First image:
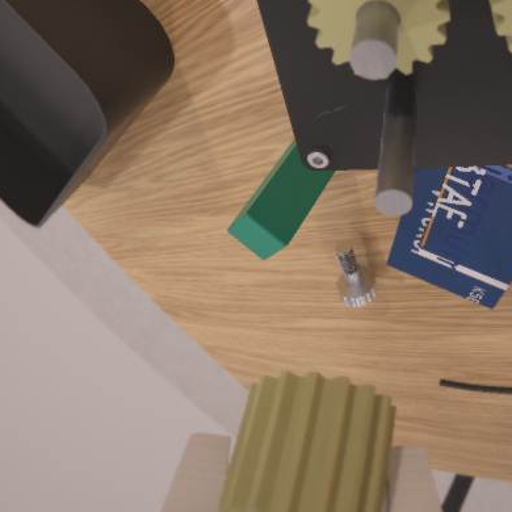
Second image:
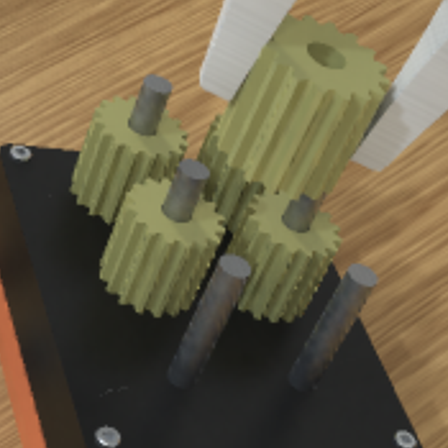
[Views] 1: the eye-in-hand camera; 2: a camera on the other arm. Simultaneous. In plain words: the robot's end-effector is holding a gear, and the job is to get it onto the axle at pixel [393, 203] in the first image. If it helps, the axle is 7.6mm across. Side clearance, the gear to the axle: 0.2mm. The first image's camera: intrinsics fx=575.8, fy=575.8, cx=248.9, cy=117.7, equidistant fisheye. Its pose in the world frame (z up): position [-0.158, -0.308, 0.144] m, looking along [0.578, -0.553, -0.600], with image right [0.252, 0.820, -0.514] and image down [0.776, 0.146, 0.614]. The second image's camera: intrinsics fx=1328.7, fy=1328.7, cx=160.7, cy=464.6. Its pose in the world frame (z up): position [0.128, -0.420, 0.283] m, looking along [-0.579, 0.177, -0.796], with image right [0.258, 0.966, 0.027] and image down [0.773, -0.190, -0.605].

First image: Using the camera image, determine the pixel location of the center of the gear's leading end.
(322, 402)
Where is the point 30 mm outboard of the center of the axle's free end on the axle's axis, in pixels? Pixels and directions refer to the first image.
(377, 336)
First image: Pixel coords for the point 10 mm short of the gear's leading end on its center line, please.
(312, 454)
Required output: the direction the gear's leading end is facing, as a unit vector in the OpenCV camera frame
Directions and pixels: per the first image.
[0.23, -0.64, 0.73]
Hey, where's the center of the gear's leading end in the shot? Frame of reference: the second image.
(277, 156)
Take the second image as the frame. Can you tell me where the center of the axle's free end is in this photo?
(235, 266)
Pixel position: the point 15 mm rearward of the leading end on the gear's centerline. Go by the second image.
(308, 93)
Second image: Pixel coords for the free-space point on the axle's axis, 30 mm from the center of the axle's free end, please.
(286, 159)
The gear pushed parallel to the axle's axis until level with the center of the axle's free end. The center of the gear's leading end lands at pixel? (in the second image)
(210, 297)
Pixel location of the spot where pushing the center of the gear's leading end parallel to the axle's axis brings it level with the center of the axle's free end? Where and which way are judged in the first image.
(352, 237)
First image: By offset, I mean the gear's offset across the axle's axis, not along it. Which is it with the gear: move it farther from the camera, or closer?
Move it closer to the camera, 12.3 mm.
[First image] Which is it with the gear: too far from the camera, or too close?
Too far from the camera, 12.3 mm.
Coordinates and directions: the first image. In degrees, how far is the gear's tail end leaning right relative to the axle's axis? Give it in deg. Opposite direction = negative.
1
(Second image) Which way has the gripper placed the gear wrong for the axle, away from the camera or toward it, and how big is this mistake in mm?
Toward the camera, 14.2 mm.
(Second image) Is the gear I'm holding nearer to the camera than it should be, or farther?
It's nearer than it should be.
